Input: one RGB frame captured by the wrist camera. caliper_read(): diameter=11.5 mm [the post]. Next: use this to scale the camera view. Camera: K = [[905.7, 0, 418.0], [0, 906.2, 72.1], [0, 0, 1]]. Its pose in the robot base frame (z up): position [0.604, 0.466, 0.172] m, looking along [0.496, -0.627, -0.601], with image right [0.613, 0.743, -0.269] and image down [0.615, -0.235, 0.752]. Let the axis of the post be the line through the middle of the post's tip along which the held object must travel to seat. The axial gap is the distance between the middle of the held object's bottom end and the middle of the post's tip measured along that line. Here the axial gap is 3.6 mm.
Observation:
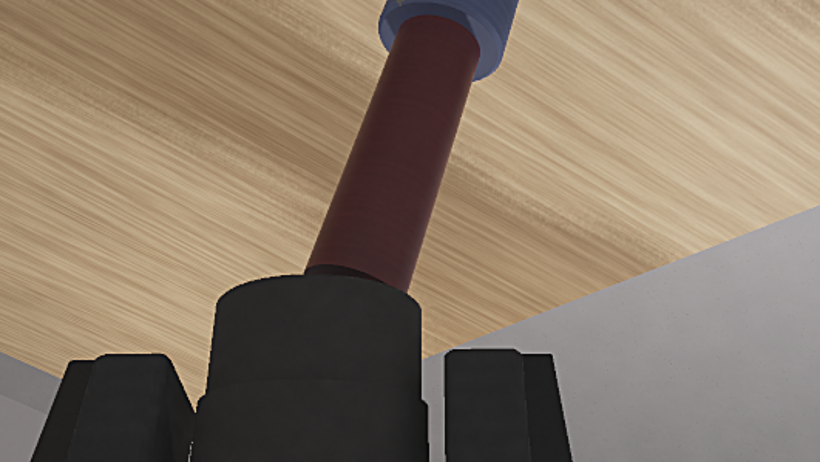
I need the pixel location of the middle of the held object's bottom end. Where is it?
(319, 309)

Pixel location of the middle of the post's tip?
(352, 291)

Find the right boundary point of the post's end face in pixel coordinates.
(402, 309)

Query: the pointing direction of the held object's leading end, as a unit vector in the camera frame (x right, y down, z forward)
[0.00, -0.84, 0.54]

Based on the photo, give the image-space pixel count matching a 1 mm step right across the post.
9.2

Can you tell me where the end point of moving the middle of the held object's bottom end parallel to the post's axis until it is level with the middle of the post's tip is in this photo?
(331, 278)

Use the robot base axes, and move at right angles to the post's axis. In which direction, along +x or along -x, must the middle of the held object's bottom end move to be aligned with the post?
+x

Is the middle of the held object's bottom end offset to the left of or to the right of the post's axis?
Left

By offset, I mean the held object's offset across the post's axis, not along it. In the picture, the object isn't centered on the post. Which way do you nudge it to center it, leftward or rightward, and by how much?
Rightward, 2.7 mm

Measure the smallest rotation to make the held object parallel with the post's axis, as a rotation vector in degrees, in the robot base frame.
[8, -14, 0]

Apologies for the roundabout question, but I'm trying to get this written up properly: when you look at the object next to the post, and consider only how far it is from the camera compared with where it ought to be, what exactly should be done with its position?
Move it farther from the camera

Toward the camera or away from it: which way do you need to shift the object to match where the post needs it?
Away

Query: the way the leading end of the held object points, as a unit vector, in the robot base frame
[-0.25, -0.14, -0.96]

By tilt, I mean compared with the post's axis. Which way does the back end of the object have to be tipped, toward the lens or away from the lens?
Toward the lens

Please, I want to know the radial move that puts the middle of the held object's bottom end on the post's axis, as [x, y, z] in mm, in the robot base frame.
[2.9, 0.6, 0.0]

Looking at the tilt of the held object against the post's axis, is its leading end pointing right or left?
Left
